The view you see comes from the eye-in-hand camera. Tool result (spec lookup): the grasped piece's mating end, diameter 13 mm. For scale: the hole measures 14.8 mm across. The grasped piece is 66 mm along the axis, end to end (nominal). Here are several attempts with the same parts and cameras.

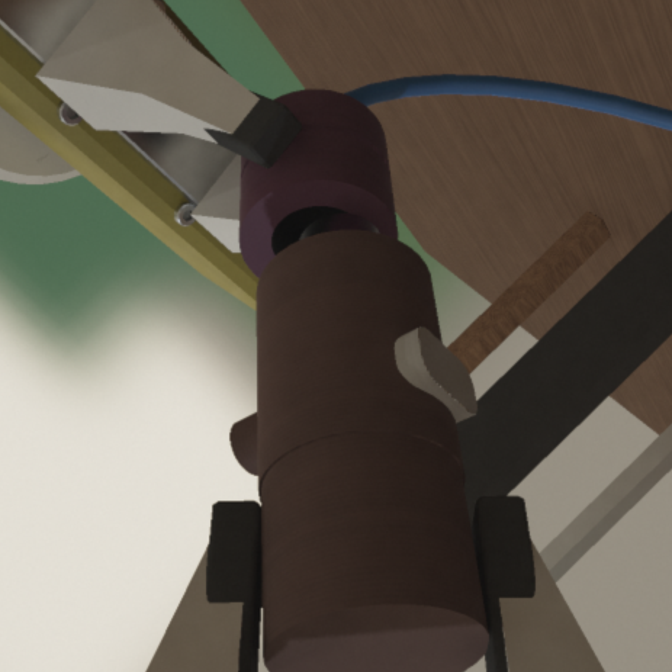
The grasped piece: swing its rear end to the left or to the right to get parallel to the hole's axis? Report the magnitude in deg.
left, 0.7°
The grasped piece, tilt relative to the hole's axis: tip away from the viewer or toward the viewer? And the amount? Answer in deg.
toward, 0.6°

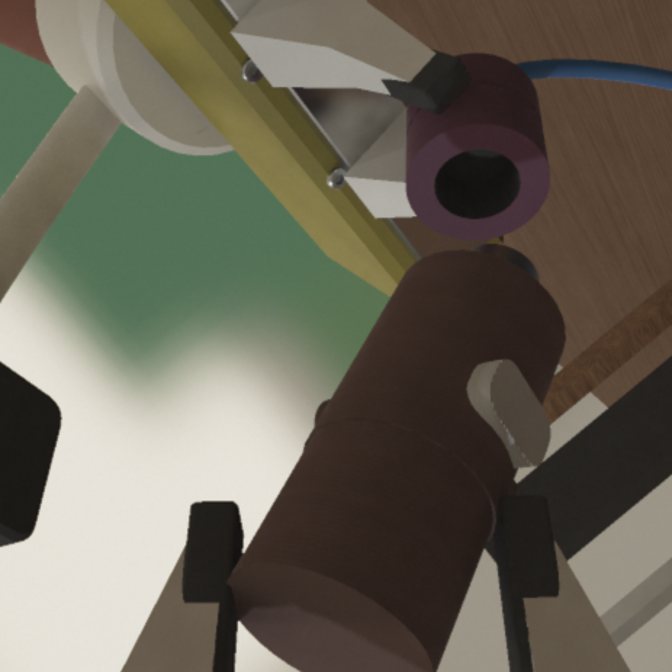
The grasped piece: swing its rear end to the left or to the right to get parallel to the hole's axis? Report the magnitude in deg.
right, 20.1°
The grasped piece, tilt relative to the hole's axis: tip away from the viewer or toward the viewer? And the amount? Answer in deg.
away, 4.2°

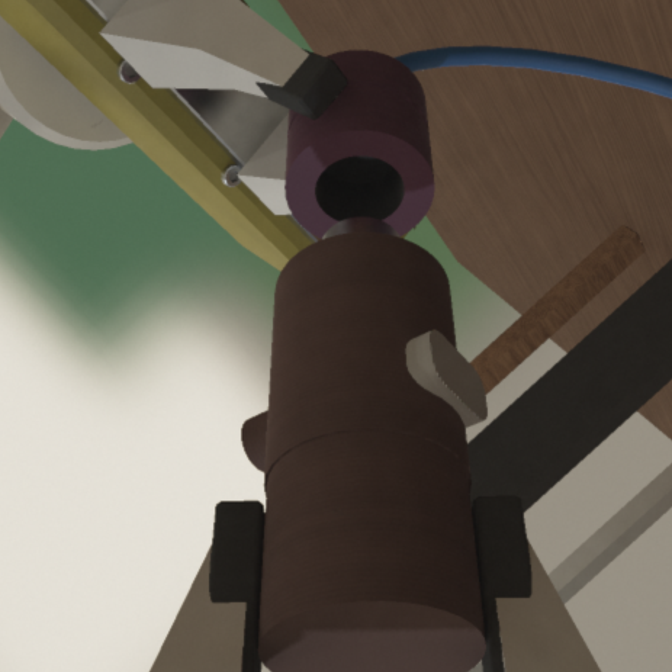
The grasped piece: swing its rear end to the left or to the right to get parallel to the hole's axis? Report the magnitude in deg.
0.0°
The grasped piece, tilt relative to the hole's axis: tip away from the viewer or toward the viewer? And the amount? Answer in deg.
0.0°

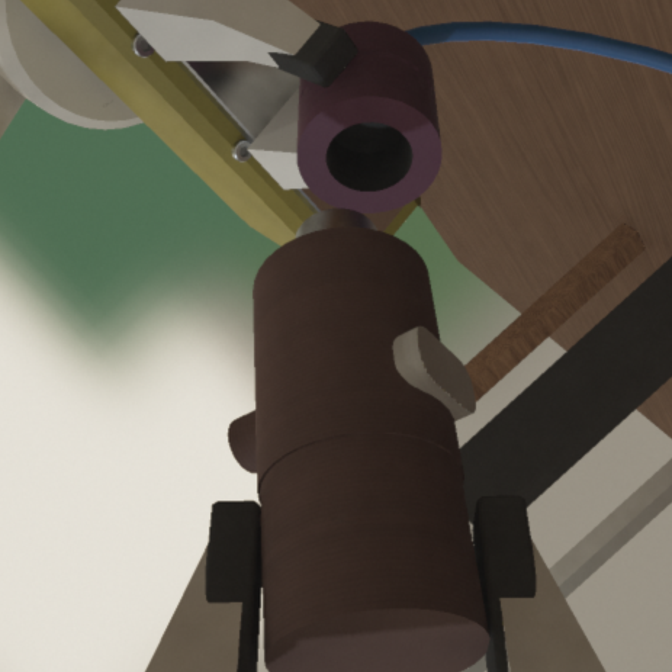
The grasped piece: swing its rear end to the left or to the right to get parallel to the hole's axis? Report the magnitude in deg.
left, 3.9°
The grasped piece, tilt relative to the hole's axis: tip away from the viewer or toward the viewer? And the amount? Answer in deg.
toward, 2.6°

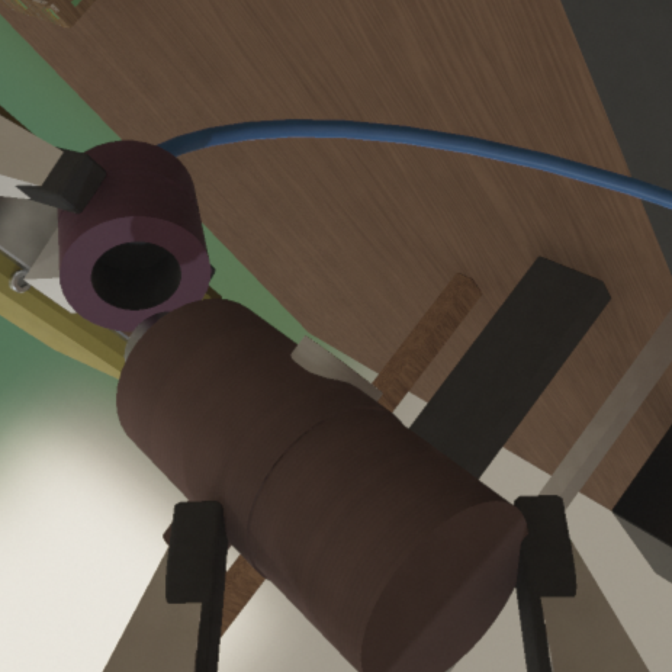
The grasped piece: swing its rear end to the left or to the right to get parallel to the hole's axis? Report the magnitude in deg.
left, 24.8°
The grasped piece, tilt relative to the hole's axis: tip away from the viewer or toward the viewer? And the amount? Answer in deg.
away, 11.5°

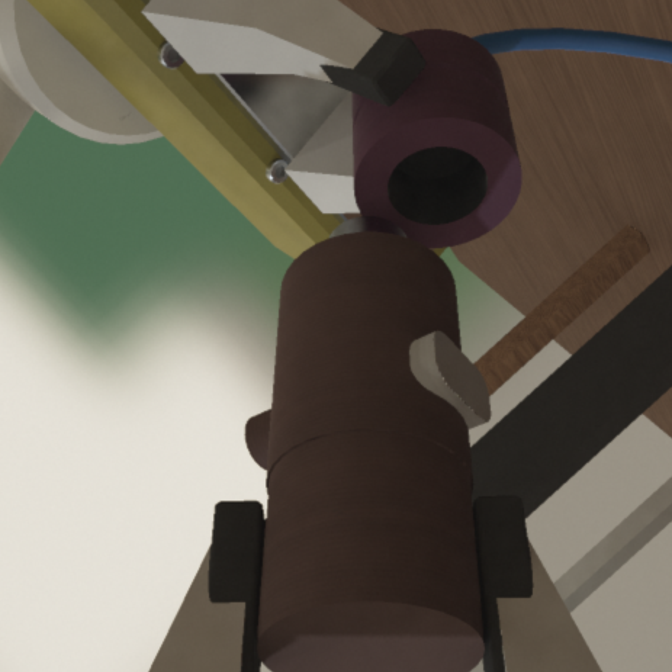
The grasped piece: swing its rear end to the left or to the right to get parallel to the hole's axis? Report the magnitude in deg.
right, 1.1°
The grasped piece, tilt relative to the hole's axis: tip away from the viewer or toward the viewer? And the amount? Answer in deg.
0.0°

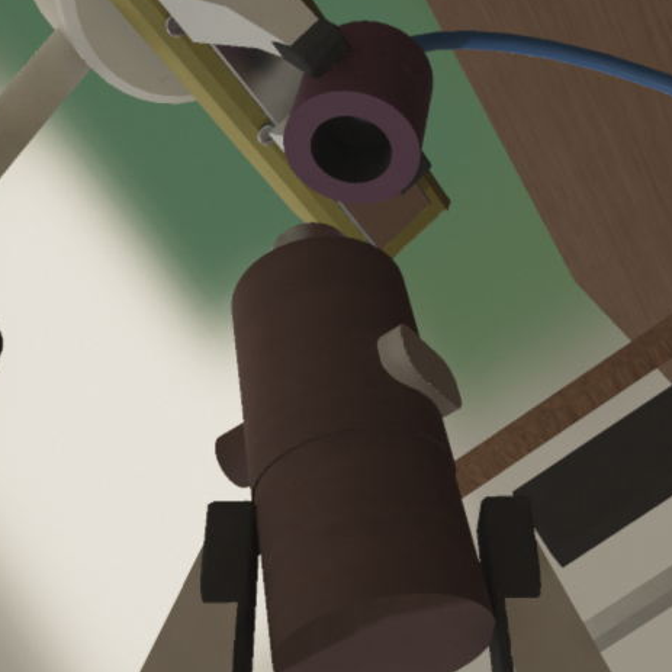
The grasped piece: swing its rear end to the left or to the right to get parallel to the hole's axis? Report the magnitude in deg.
left, 17.6°
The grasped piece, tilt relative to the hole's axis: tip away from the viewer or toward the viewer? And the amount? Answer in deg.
away, 4.9°

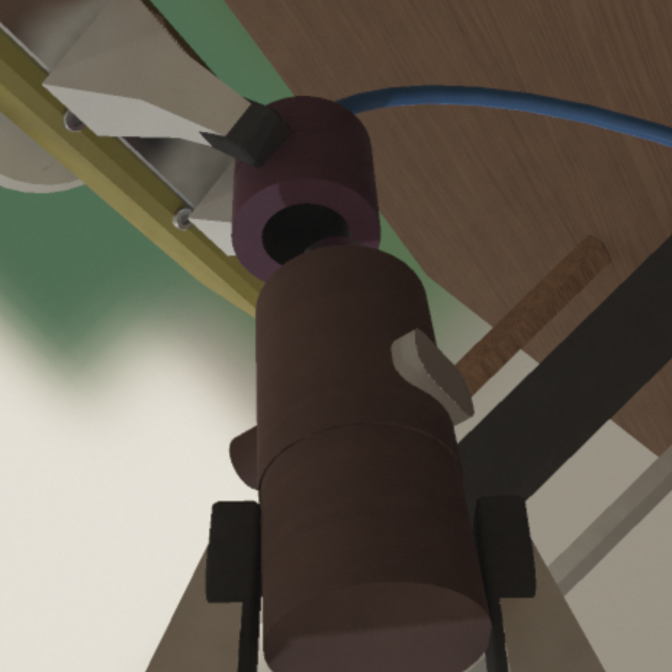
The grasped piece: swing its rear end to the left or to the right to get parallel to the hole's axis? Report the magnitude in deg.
left, 1.5°
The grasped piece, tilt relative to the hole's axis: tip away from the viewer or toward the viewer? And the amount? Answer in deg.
away, 4.1°
